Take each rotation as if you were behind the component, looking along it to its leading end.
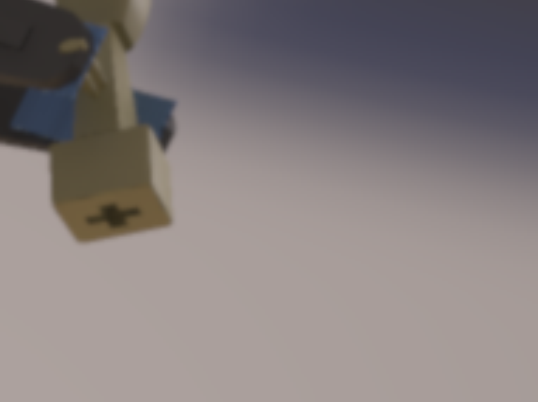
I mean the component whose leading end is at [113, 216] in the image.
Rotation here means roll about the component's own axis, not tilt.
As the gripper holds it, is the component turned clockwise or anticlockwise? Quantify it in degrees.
12° anticlockwise
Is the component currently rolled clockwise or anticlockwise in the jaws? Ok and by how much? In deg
12° anticlockwise
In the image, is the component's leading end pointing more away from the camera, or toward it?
Toward
